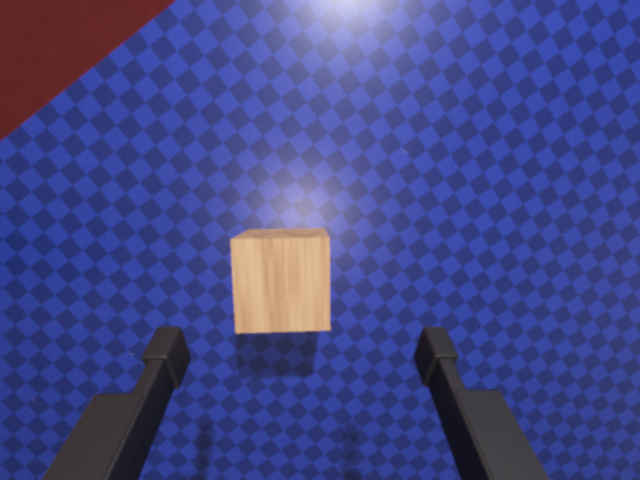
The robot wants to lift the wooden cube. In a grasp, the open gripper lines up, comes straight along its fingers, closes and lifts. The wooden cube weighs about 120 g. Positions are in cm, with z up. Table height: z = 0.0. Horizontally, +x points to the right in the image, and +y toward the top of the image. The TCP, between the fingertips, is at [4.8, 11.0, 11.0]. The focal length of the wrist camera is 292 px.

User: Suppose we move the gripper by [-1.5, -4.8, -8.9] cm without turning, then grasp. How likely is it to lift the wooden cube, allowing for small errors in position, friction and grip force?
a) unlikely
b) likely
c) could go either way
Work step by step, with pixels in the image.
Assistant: Open fingertips: [218, 346] and [351, 345]
Their height above the table: 2.2 cm
Way in: clear.
Between the pads: nothing. They close 2.1 cm to the side of it.
Answer: a
